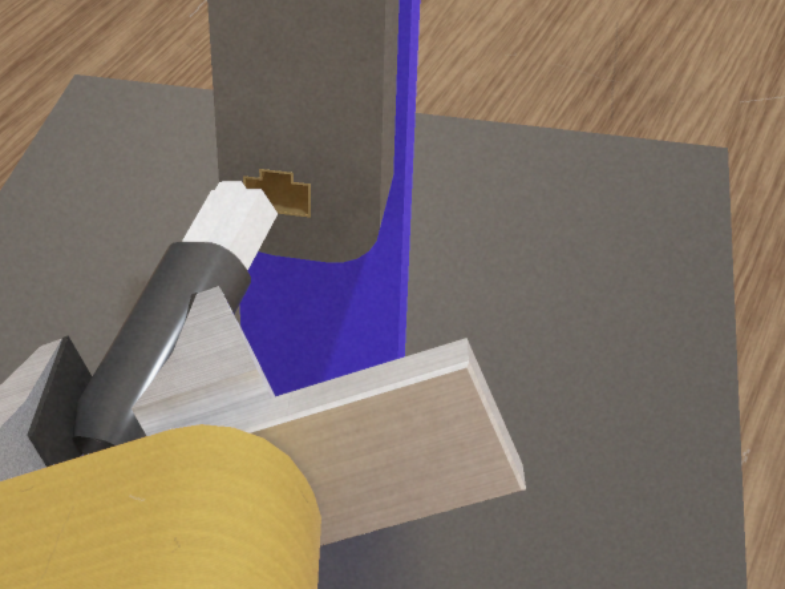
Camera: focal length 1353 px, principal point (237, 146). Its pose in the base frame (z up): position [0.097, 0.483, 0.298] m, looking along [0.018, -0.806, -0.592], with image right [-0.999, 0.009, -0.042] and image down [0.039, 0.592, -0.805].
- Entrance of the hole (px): (277, 196)
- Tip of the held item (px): (245, 201)
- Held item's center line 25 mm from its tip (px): (185, 307)
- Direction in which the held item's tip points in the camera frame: [0.41, -0.72, 0.56]
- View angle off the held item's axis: 57.8 degrees
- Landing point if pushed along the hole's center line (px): (258, 167)
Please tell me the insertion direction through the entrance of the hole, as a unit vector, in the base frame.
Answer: [-0.25, -0.97, 0.00]
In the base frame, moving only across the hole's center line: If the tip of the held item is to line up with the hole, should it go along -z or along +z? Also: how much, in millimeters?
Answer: 6.6 mm -z
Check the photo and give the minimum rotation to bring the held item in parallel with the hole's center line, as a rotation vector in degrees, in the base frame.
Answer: [13, -3, 12]
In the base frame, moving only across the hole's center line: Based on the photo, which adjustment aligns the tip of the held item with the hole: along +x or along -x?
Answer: -x
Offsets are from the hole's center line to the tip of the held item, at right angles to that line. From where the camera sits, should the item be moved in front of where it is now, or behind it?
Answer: behind
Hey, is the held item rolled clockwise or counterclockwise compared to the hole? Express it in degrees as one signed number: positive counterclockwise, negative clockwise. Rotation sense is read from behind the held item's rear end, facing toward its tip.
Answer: 23.5
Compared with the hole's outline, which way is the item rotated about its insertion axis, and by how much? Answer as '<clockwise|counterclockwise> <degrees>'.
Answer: counterclockwise 23.5
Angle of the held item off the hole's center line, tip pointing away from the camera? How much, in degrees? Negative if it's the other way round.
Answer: -16.3
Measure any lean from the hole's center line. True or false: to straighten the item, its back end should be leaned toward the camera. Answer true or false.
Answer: true
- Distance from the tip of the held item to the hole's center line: 7.4 mm
